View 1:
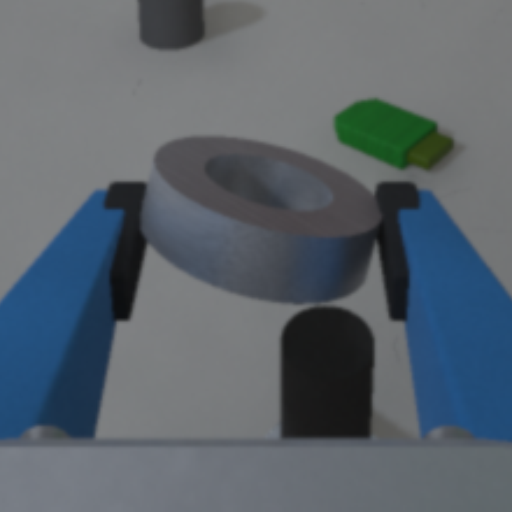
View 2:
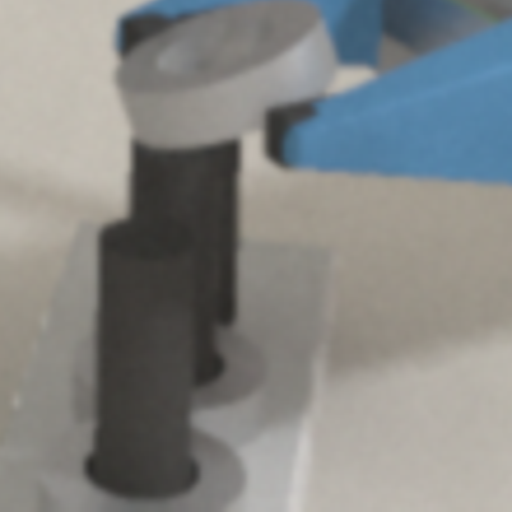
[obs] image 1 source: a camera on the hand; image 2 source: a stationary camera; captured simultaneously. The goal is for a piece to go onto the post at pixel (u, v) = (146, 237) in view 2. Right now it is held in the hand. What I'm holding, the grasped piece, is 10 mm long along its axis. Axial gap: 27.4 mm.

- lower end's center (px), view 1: (253, 240)
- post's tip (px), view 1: (327, 340)
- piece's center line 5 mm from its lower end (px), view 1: (261, 209)
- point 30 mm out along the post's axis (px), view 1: (331, 191)
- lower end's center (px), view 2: (235, 99)
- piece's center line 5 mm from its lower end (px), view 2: (225, 70)
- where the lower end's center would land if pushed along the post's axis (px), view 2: (230, 256)
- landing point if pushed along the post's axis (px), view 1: (255, 381)
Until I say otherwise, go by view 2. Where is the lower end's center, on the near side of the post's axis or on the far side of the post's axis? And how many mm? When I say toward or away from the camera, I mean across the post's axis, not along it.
near side, 5.3 mm
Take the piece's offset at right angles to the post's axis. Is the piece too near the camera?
Yes
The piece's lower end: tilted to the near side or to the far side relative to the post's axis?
near side
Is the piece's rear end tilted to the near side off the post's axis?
no
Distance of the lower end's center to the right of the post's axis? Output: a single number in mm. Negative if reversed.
+13.7
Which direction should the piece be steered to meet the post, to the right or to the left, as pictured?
It should be steered to the left.
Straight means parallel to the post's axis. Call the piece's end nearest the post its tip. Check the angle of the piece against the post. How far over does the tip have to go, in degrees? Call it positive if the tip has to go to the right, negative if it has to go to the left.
-20°
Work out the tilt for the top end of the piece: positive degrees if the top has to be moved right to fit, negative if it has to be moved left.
+20°
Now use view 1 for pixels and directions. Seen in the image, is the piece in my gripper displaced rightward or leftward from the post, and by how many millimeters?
Leftward, 11.9 mm
